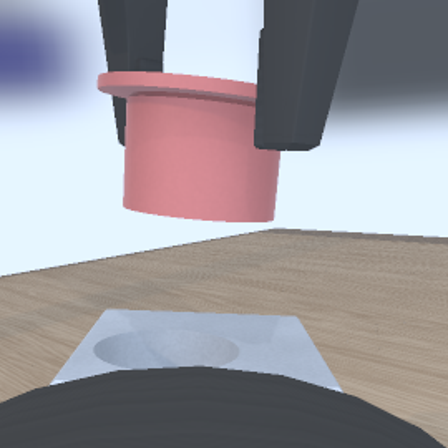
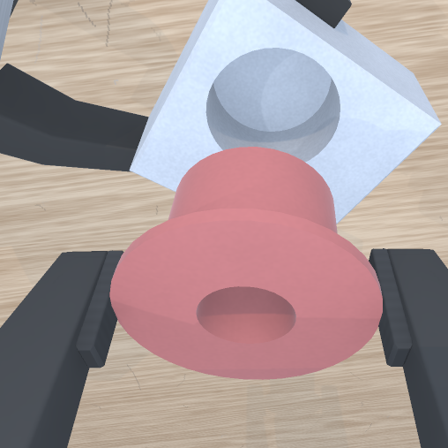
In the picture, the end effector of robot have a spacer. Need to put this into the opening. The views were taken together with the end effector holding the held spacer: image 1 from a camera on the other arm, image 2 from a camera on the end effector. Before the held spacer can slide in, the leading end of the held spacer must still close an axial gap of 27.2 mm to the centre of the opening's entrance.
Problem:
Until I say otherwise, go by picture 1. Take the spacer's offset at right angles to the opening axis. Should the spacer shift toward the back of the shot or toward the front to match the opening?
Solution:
Toward the back

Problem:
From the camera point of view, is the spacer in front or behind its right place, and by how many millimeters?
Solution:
In front, 1.1 mm

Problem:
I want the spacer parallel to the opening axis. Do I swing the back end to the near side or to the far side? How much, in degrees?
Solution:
1 deg to the far side

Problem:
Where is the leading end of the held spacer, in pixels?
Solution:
(199, 212)

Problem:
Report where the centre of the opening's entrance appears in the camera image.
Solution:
(168, 348)

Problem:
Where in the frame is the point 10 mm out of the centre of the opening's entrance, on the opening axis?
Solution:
(169, 299)

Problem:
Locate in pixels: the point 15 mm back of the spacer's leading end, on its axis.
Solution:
(205, 129)

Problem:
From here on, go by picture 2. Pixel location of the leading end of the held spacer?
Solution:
(254, 214)

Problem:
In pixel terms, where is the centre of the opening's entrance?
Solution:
(273, 115)

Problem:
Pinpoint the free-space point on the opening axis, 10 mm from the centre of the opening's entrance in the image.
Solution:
(273, 141)

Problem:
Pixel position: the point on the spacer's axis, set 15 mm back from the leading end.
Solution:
(249, 280)

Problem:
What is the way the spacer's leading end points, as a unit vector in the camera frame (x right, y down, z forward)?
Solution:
[0.04, -0.71, 0.70]

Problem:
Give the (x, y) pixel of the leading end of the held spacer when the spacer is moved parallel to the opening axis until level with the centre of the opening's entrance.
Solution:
(256, 131)

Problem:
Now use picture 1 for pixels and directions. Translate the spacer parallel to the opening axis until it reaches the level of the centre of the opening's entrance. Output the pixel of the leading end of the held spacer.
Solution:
(194, 350)
